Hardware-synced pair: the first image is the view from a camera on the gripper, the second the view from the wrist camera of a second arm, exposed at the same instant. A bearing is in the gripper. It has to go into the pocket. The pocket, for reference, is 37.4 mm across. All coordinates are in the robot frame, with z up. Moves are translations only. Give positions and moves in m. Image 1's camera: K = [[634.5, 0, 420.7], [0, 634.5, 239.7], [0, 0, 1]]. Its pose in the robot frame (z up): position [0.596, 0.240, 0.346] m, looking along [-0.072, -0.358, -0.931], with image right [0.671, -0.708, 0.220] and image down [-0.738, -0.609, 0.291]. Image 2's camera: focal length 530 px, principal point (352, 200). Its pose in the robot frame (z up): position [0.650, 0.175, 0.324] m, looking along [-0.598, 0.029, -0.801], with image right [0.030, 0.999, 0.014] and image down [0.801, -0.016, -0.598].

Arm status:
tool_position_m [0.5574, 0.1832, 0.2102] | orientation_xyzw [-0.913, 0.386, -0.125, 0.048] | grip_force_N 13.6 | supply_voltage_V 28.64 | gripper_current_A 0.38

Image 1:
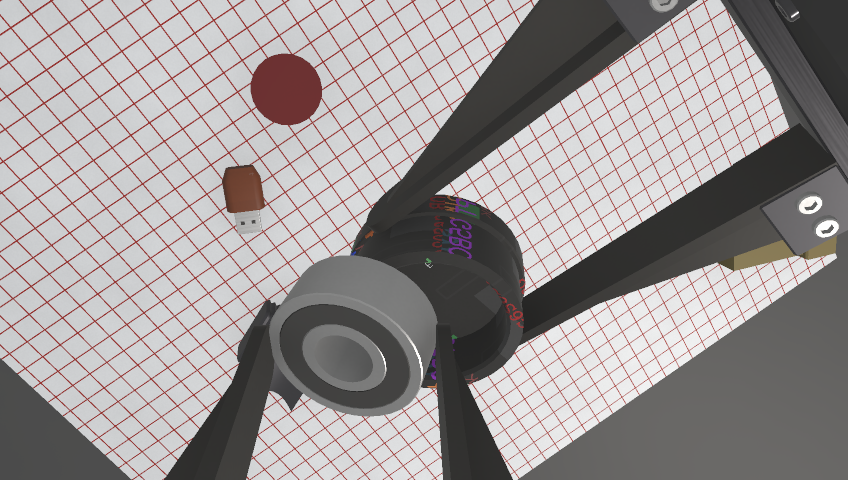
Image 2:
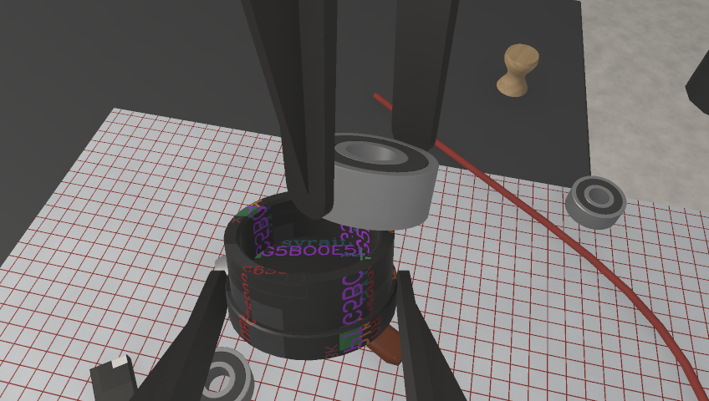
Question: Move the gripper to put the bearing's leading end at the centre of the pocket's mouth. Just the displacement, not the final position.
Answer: [0.0089, -0.0148, -0.0002]

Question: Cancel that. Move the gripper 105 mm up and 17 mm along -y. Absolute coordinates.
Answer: [0.5574, 0.1662, 0.3152]
